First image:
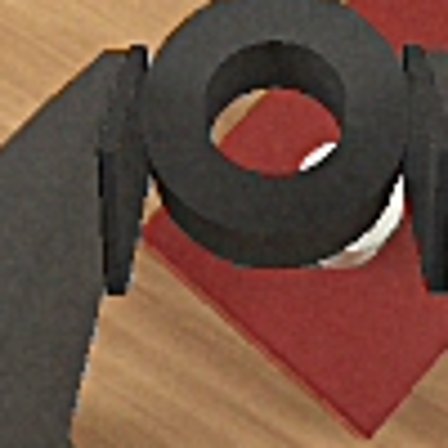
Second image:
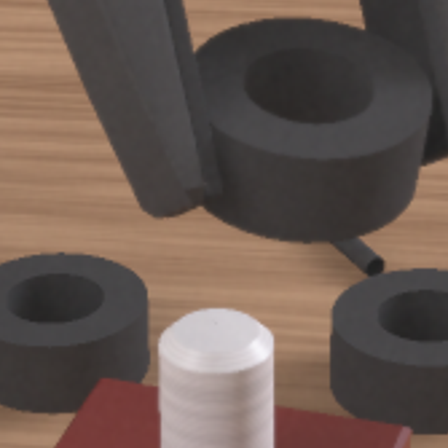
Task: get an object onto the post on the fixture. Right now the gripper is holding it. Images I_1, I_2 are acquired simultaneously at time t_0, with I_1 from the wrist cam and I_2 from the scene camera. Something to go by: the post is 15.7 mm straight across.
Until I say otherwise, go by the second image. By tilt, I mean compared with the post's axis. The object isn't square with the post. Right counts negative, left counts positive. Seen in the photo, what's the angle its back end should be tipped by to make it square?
5.8°

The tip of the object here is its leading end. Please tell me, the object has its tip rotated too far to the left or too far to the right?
Too far to the left.

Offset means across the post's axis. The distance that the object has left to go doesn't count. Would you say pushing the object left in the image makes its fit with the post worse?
No

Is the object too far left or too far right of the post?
right

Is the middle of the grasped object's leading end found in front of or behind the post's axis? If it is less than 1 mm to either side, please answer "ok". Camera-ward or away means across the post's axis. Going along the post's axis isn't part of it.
Behind

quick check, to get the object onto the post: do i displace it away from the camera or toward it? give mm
toward the camera, 3.2 mm

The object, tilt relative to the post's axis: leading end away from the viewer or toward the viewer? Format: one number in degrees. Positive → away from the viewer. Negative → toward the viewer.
8.8

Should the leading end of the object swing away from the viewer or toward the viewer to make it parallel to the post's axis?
Toward
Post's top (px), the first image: [349, 192]
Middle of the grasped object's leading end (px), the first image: [275, 149]
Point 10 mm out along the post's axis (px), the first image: [355, 179]
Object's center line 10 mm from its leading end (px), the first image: [275, 117]
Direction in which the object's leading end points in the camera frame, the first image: [0.01, 0.39, 0.92]
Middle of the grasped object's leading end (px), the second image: [296, 170]
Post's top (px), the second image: [216, 330]
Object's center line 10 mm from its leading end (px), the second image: [305, 106]
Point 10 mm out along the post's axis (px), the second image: [215, 265]
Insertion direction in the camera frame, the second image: [0.05, 0.80, 0.59]
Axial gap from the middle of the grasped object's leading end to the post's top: 22.2 mm
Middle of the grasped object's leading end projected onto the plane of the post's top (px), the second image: [294, 317]
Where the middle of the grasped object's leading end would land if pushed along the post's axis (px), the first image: [271, 182]
